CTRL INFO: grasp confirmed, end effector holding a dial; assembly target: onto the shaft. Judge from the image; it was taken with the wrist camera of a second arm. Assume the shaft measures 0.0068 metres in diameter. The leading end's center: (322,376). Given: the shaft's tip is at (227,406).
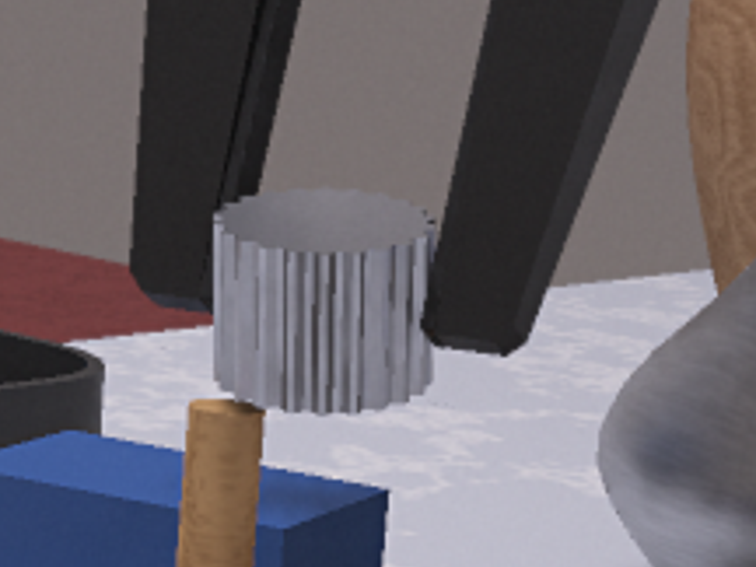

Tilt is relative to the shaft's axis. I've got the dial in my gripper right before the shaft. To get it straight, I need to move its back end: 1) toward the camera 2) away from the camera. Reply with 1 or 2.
2
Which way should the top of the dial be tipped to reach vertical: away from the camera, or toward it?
away
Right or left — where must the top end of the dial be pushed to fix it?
It must be pushed to the right.
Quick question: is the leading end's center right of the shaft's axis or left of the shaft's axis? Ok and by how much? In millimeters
right, 8.2 mm
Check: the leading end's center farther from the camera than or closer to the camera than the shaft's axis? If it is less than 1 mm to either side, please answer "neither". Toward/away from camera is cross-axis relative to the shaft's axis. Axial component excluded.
farther
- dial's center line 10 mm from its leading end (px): (324,268)
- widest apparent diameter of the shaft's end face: 77 px
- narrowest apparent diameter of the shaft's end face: 15 px
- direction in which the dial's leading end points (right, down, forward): [-0.03, 0.90, 0.43]
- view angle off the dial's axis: 70°
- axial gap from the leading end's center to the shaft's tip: 2.9 mm
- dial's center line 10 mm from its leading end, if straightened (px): (331,264)
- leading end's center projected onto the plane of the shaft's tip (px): (319,408)
